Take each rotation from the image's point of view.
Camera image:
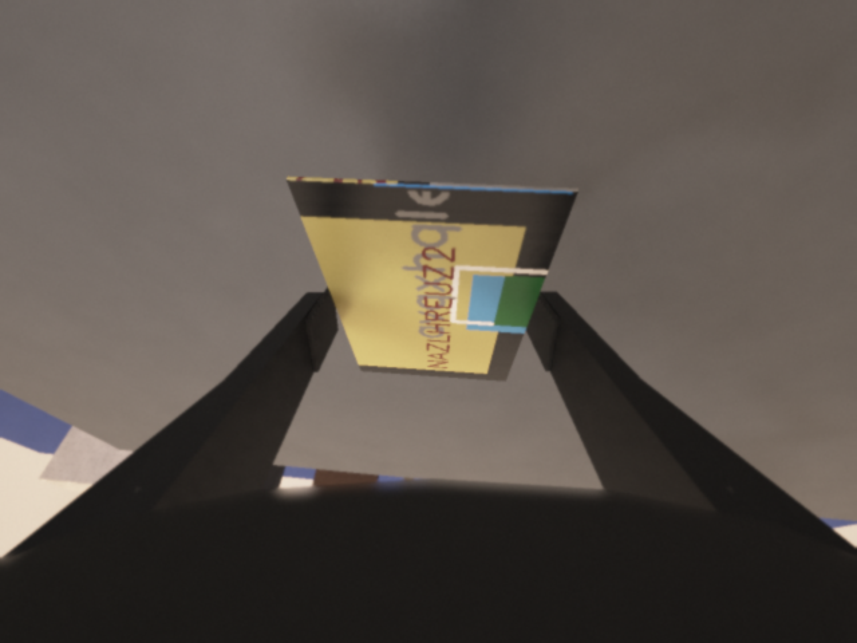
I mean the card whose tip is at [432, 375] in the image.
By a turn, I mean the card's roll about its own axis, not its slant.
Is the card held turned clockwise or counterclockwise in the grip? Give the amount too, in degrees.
Clockwise, 5°
